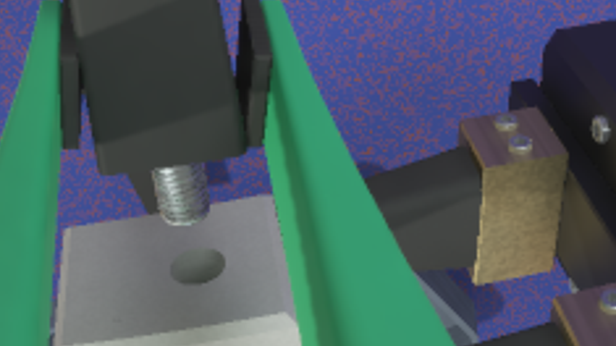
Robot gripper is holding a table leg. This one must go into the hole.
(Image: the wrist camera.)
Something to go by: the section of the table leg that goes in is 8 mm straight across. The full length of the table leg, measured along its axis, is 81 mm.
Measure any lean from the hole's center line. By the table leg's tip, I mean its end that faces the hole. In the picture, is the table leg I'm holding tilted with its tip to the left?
Yes

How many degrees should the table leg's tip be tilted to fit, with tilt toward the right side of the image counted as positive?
1.6°

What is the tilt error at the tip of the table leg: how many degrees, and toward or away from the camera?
4.2° away from the camera

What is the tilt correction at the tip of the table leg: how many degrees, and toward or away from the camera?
4.2° toward the camera

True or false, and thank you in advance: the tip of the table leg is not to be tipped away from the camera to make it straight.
True
